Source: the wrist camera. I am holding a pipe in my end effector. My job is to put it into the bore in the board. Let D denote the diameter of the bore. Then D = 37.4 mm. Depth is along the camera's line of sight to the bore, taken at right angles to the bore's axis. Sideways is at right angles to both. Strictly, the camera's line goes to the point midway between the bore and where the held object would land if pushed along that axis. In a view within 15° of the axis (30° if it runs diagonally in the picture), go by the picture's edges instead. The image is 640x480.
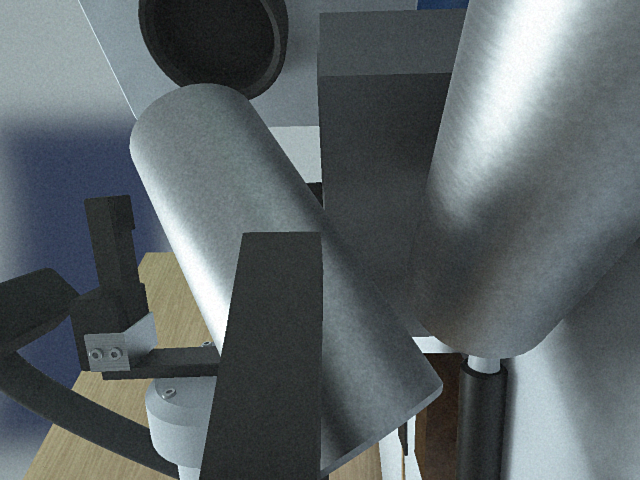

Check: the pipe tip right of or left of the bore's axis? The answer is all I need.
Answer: right

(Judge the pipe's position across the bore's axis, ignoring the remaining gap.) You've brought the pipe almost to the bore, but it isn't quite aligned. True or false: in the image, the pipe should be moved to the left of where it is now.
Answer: True

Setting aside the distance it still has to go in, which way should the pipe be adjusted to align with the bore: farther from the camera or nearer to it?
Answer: Nearer

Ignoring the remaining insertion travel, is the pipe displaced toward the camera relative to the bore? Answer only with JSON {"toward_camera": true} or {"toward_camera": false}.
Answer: {"toward_camera": false}

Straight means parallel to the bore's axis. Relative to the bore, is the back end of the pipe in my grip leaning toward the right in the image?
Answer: Yes

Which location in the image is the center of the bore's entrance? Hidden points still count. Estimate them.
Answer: (214, 39)

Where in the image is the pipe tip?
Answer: (198, 140)

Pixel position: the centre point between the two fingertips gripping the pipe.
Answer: (298, 316)

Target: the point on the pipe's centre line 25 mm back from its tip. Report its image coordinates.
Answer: (234, 203)

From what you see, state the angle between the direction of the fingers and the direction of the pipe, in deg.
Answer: 32

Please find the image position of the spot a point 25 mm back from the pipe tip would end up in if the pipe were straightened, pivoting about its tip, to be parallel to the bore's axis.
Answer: (179, 204)

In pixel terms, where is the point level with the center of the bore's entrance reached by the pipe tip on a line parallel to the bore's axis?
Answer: (218, 79)
